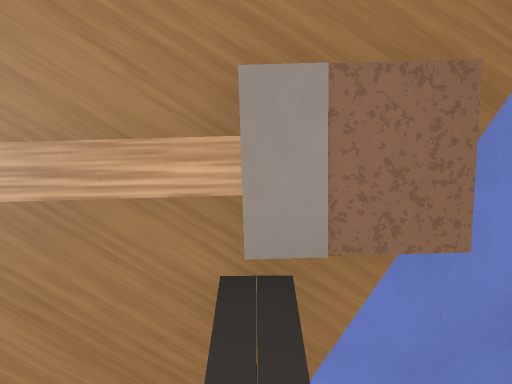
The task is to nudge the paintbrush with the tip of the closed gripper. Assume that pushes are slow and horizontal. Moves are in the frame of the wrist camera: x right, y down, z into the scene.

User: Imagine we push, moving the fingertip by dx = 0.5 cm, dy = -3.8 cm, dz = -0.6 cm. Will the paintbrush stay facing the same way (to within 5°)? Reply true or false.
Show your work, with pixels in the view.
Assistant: The push goes from (256, 299) to (270, 187).
In the view, it goes mostly up.
The center of mass is at (275, 163).
The push's line passes through the center of mass.
Pushing up, through the center of mass, slides it with almost no turn.
Answer: true

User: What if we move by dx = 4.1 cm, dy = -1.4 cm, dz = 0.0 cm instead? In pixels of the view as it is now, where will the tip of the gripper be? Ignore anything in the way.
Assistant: (376, 258)
